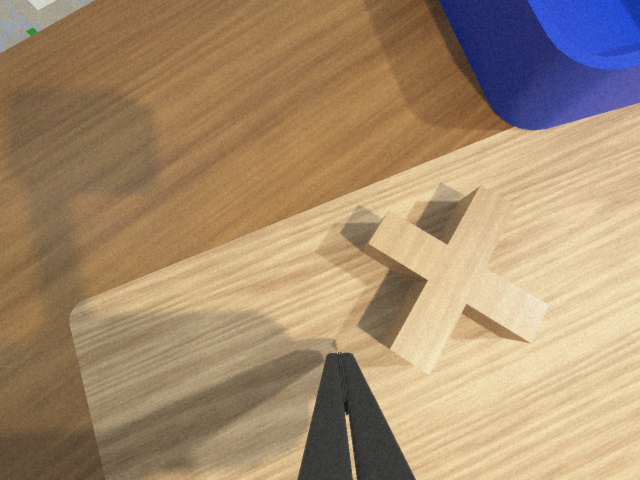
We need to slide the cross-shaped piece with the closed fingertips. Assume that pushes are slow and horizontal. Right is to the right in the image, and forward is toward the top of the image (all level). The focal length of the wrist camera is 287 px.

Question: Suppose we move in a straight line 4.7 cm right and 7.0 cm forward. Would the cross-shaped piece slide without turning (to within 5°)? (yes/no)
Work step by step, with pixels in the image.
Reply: The push goes from (339, 357) to (423, 220).
In the image, it goes mostly up.
The center of mass is at (446, 275).
The push's line passes left of the center of mass.
Pushing up, left of the center of mass, turns it clockwise.
Answer: no

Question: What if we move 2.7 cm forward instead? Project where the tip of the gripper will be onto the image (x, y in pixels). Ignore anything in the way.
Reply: (338, 301)

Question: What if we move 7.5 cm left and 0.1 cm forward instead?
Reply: (187, 355)

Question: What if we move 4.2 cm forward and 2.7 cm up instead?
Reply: (342, 266)
